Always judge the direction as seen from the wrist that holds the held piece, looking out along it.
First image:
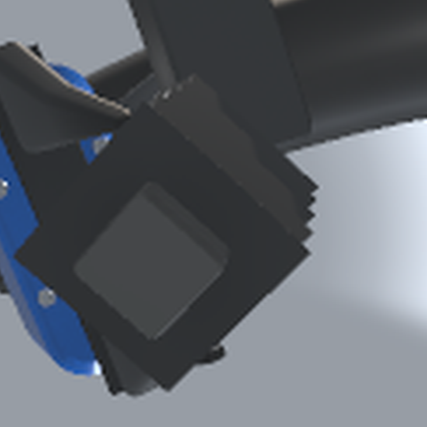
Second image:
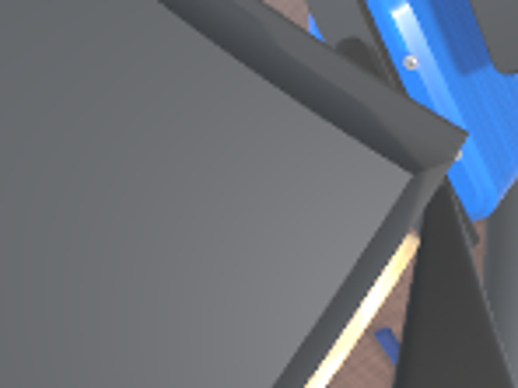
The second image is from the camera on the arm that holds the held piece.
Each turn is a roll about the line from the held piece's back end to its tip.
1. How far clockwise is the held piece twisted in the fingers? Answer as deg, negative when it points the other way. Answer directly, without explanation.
28

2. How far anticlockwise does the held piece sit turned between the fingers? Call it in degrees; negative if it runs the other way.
-28
